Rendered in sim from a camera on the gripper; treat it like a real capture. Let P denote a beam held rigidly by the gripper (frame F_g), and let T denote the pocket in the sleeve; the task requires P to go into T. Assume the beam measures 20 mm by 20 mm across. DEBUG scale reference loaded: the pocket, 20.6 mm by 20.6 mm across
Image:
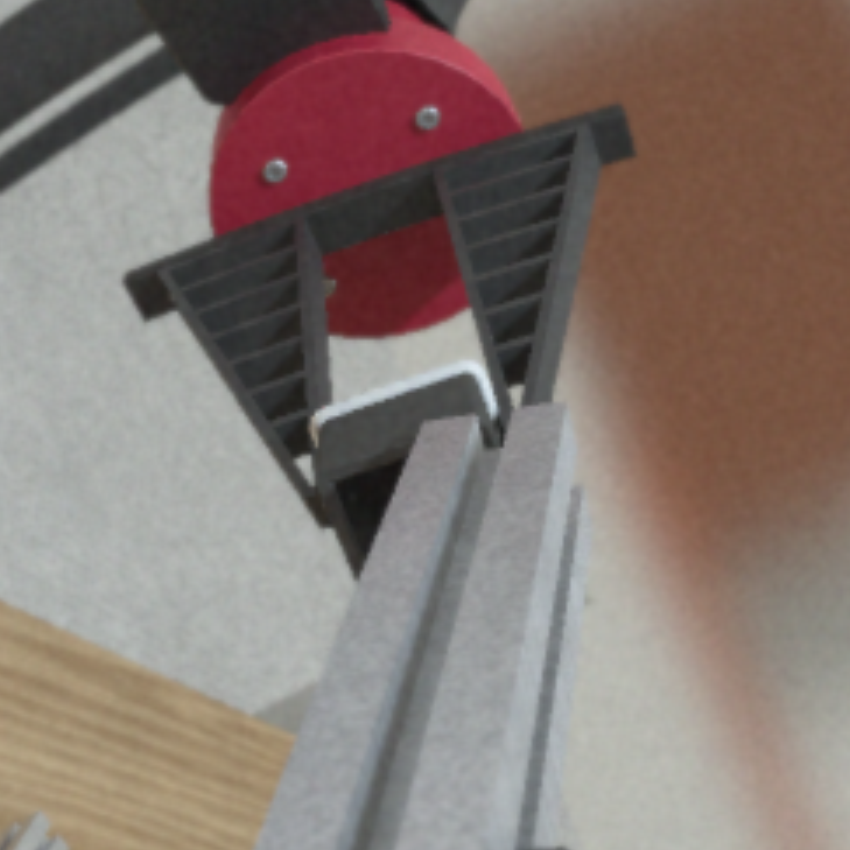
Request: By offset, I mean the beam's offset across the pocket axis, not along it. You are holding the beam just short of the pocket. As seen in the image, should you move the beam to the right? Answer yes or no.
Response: No

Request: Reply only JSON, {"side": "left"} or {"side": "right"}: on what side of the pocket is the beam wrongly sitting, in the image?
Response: {"side": "right"}

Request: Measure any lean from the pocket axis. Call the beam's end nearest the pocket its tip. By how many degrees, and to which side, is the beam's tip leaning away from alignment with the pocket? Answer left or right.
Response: 12 degrees, right

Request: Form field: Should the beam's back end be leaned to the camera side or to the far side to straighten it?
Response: The back end should be leaned 2° to the camera side.

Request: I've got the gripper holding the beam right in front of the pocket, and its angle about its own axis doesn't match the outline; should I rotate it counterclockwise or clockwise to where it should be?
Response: Rotate it 6° counterclockwise.

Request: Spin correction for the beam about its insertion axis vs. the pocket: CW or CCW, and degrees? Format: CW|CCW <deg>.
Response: CCW 6

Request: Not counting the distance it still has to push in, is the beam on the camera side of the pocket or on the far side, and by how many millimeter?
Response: On the camera side, 6.4 mm.
